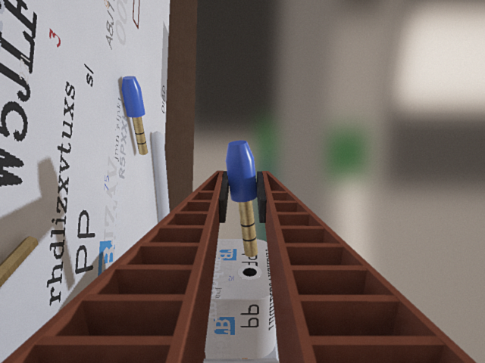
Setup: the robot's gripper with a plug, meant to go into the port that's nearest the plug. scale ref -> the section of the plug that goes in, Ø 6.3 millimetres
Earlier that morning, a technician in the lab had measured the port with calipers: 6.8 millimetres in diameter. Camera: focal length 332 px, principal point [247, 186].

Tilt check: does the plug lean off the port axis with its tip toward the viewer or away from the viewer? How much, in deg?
0 deg
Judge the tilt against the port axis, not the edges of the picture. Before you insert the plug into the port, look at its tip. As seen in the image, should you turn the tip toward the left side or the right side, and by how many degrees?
The left side, 7 degrees
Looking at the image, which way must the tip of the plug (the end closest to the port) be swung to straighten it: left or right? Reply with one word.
left
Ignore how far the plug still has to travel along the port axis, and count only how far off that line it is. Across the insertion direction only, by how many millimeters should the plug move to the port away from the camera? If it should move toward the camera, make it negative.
-2.2 mm
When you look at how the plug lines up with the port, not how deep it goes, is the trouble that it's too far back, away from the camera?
Yes
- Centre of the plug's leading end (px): [251, 254]
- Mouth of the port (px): [249, 272]
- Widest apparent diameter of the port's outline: 14 px
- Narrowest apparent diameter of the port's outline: 9 px
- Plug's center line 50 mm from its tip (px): [238, 152]
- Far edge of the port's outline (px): [249, 267]
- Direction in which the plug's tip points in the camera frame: [0.11, 0.92, 0.37]
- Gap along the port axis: 8.4 mm
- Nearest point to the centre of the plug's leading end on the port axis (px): [249, 257]
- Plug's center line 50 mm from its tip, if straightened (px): [252, 152]
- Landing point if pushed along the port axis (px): [251, 269]
